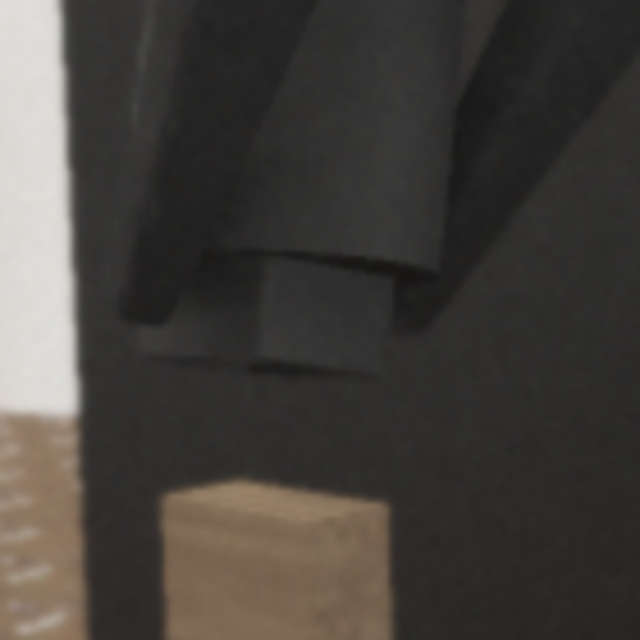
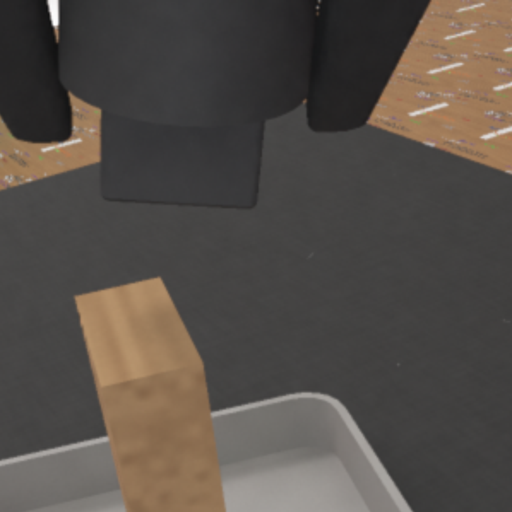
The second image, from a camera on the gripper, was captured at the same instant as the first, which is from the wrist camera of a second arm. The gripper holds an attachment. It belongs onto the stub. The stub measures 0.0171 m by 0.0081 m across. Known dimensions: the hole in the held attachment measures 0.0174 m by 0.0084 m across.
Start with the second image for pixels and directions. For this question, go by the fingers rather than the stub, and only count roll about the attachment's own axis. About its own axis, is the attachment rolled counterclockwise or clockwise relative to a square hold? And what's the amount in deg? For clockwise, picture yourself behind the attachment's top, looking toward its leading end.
0.2° clockwise
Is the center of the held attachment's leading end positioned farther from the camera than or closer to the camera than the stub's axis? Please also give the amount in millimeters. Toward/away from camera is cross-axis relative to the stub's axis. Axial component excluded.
10.6 mm farther
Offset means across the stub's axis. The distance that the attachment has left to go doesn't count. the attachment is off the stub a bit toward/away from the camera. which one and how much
away, 10.6 mm
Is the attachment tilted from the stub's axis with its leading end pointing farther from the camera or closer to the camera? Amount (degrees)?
2.9° closer
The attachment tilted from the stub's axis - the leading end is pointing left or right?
Left
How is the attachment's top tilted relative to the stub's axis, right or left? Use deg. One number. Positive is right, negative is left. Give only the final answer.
11.7
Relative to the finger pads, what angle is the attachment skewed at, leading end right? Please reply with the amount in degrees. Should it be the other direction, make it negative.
-5.6
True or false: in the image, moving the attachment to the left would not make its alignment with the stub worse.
True
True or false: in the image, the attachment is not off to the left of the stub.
True
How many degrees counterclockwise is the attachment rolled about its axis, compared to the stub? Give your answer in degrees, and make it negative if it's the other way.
-12.4
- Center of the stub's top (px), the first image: (272, 500)
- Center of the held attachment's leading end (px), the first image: (256, 368)
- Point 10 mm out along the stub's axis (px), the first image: (268, 372)
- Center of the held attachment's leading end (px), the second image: (179, 170)
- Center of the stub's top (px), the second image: (133, 326)
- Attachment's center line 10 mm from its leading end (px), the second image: (185, 48)
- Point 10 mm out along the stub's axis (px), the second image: (110, 215)
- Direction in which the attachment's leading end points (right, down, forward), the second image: [-0.07, 0.85, 0.52]
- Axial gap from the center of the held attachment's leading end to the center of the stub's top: 9.1 mm
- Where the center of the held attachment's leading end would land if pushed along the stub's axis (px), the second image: (193, 264)
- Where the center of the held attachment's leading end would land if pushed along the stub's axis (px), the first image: (259, 474)
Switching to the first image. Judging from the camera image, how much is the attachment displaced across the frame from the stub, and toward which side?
1.0 mm toward the left
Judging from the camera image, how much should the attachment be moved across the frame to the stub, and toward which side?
1.0 mm toward the right
